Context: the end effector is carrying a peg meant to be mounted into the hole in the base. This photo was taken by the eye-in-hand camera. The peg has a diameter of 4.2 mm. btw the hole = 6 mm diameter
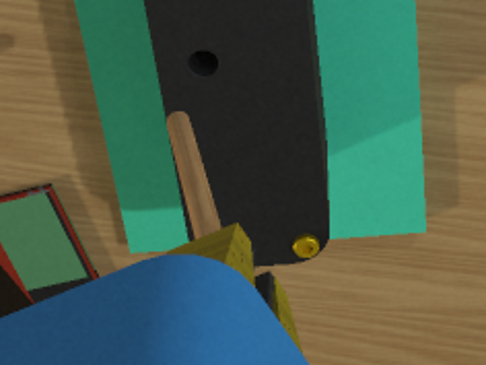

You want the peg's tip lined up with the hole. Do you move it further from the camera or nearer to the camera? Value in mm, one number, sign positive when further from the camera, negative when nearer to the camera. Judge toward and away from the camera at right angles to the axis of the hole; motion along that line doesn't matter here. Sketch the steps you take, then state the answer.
Tip at [177, 120], hole at [203, 64]
Gap along the axis ≈ 17.7 mm
Pushed straight in, it lands at [186, 69]
Its miss has a component of 7.9 px further from the camera
Scale that way ≈ 4.3 px/mm
Offset = 7.9 / 4.3 = 1.8 mm
Answer: -1.8
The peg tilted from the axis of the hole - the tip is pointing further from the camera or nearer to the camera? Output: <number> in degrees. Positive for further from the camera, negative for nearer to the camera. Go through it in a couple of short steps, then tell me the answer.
Tip at [177, 120]
30 mm back along its center line: [200, 204]
If it were straight, that would be at [158, 228]
The difference has a component of 25.4 px nearer to the camera
At about 4.94 px/mm, that's 25.4 / 4.94 = 5.1 mm
Its rear end leans asin(5.1 / 30) = 10° that way, so its tip points further from the camera
Answer: +10
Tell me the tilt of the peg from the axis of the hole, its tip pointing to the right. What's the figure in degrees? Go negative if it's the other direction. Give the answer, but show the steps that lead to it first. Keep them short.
Tip at [177, 120]
30 mm back along its center line: [200, 204]
If it were straight, that would be at [158, 228]
The difference has a component of 37.4 px to the right
At about 6.33 px/mm, that's 37.4 / 6.33 = 5.9 mm
Its rear end leans asin(5.9 / 30) = 11° that way, so its tip points to the left
Answer: -11
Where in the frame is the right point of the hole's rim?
[218, 66]
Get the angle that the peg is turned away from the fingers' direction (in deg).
15
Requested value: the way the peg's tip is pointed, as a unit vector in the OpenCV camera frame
[-0.22, -0.35, 0.91]
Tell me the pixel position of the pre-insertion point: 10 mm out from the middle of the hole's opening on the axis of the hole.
[199, 91]
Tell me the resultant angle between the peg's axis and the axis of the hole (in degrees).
15
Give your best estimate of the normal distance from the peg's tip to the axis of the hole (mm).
3.6
